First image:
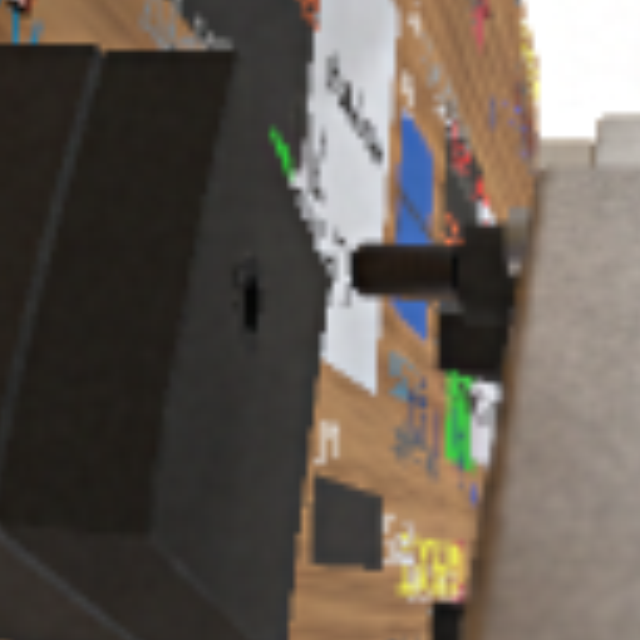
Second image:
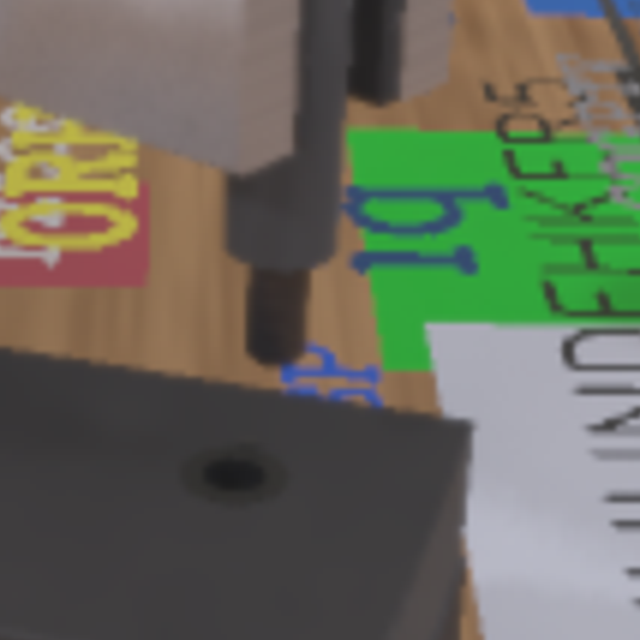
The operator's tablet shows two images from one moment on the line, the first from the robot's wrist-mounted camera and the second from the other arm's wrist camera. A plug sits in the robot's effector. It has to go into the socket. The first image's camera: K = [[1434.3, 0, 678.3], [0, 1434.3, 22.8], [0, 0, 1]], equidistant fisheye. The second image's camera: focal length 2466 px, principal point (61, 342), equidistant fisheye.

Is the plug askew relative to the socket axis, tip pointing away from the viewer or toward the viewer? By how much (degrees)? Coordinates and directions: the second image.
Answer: 0 degrees

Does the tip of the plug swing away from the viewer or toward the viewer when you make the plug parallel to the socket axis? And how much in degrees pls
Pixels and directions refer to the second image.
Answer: 0 degrees
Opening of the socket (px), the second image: (233, 475)
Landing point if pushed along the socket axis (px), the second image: (270, 464)
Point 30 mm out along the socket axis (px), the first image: (550, 311)
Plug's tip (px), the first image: (354, 270)
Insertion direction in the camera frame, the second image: [0.00, 0.88, 0.47]
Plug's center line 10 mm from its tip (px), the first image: (454, 272)
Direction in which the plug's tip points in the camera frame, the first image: [-1.00, 0.00, -0.01]
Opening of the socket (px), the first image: (251, 304)
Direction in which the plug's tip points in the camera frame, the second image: [0.00, 0.88, 0.48]
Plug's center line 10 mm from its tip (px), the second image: (279, 255)

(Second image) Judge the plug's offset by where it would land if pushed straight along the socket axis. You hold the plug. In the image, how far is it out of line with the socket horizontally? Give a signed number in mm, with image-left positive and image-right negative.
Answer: -3.2 mm

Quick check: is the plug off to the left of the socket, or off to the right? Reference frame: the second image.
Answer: It's off to the right.
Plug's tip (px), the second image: (274, 357)
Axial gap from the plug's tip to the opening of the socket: 10.9 mm
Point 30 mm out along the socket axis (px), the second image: (244, 166)

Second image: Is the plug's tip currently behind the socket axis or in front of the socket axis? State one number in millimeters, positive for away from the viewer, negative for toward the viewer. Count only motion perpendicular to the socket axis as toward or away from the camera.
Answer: 2.2

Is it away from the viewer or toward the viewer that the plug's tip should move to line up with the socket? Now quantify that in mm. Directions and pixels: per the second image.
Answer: 2.2 mm toward
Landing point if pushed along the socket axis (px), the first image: (248, 267)
